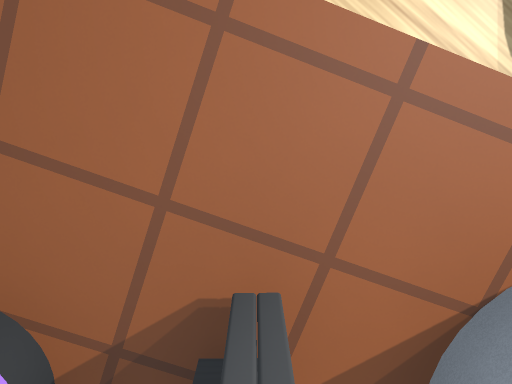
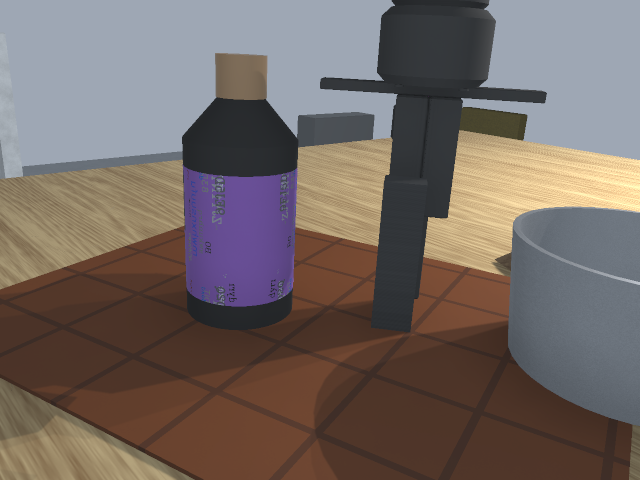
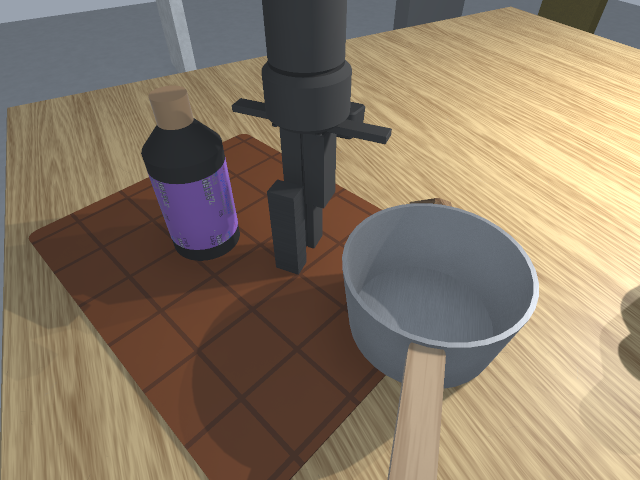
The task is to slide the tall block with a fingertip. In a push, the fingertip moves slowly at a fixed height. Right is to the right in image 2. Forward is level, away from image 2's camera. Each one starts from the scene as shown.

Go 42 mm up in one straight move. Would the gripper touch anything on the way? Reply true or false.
false

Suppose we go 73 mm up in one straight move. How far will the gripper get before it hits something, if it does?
All the way

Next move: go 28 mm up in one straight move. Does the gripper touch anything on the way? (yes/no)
no
